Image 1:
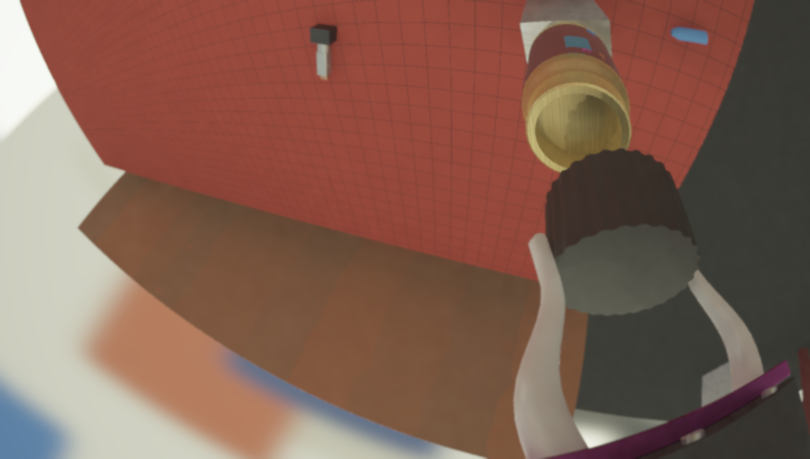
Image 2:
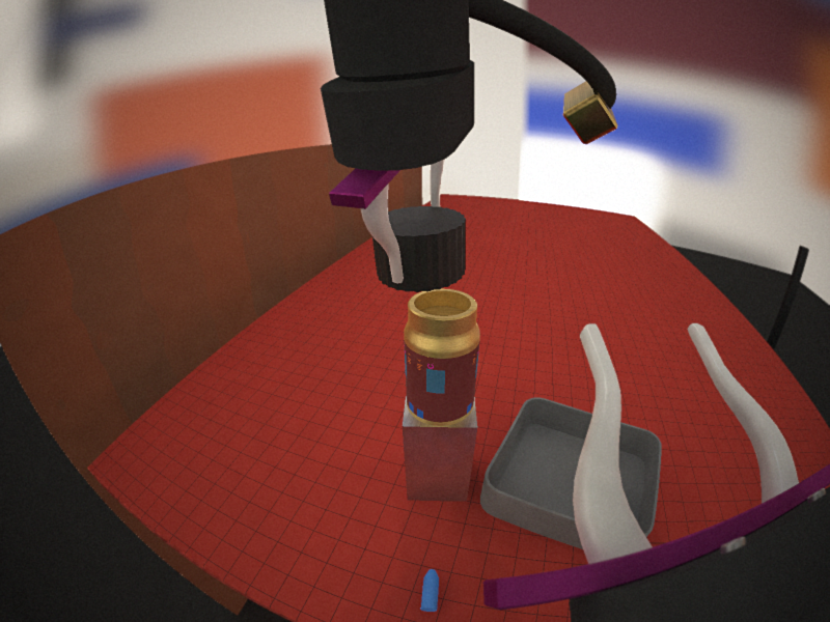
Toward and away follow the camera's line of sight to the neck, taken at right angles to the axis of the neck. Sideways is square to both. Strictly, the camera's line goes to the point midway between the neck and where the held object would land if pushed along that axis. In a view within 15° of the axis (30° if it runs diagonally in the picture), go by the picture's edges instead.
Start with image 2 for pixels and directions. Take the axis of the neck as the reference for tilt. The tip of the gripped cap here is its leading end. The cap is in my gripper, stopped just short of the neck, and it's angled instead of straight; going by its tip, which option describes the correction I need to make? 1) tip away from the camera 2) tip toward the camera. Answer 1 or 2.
2
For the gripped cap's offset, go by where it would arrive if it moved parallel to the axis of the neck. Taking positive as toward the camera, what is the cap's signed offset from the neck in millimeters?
+12.3 mm
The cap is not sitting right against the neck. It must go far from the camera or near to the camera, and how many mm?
Far from the camera, by 12.3 mm.
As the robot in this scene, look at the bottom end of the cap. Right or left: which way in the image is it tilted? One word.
right
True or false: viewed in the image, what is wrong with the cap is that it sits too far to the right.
False
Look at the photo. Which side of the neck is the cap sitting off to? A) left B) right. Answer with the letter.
A
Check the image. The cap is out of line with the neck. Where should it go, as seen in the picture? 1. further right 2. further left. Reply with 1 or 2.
1
